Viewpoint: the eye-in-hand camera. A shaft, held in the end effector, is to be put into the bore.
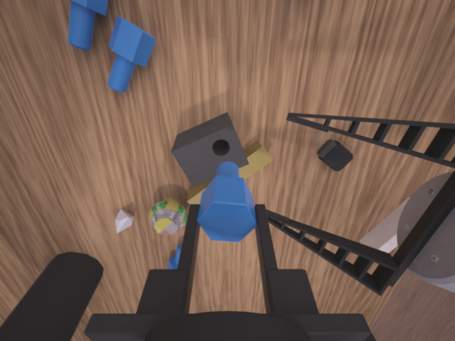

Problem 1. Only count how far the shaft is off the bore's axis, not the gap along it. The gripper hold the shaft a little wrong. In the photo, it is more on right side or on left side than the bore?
Right side
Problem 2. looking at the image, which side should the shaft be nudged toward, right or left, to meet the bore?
left
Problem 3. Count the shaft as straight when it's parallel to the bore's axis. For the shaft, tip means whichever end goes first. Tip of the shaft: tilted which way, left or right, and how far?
6° to the right
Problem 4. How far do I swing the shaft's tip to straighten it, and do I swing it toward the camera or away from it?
2°, away from the camera
